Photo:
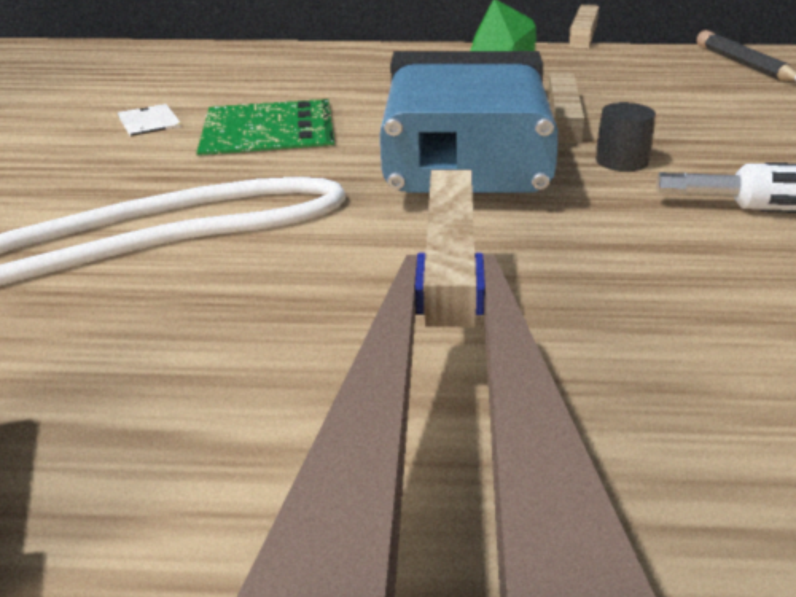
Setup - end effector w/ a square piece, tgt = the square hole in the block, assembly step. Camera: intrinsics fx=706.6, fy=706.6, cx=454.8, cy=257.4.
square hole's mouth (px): [437, 149]
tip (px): [451, 188]
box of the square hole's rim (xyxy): [418, 132, 456, 167]
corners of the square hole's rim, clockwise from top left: [418, 132], [456, 132], [456, 167], [419, 167]
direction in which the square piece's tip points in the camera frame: [0.00, -0.53, 0.85]
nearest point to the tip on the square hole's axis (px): [435, 192]
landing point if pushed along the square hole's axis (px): [451, 146]
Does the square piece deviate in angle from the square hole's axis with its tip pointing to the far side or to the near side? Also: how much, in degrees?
0°
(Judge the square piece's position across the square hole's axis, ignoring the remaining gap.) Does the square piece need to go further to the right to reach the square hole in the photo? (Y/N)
N
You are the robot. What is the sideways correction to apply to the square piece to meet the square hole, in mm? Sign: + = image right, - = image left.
-5.1 mm
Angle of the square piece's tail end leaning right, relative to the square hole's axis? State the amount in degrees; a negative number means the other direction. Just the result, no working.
0
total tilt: 0°
